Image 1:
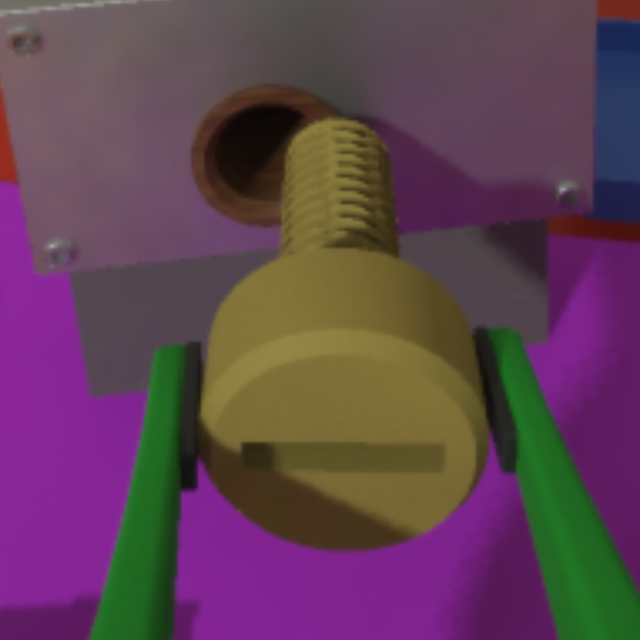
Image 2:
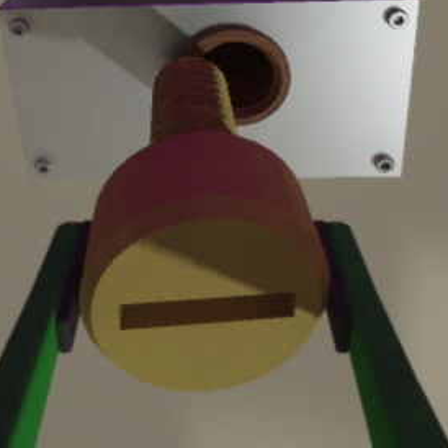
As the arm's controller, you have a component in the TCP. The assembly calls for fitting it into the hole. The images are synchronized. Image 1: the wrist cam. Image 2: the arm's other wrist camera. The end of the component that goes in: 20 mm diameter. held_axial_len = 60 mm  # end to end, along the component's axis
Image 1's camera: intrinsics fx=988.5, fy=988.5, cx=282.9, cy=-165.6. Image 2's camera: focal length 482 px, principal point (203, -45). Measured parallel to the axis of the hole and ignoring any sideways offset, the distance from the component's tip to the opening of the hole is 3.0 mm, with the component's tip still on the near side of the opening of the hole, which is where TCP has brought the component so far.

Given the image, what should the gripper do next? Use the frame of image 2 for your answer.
Tilt the component's back end 6.4° left, pivoting on its leading end. Move the component 12 mm right and 1 mm toward the camera. Then guide it straight in.

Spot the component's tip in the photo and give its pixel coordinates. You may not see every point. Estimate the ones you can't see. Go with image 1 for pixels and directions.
(337, 161)

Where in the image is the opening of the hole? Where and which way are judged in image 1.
(271, 160)

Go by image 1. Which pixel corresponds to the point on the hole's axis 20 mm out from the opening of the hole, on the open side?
(278, 232)

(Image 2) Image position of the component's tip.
(189, 88)

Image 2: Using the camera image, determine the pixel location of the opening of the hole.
(235, 80)

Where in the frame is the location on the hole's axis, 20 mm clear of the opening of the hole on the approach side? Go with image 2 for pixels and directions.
(237, 128)

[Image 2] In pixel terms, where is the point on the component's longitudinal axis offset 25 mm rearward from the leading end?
(194, 151)

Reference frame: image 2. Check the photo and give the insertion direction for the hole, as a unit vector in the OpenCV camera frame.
[0.04, -0.31, 0.95]

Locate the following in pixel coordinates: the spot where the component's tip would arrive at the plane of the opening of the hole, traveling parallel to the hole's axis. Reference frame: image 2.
(190, 81)

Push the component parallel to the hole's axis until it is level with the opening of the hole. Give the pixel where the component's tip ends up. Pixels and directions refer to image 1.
(335, 151)
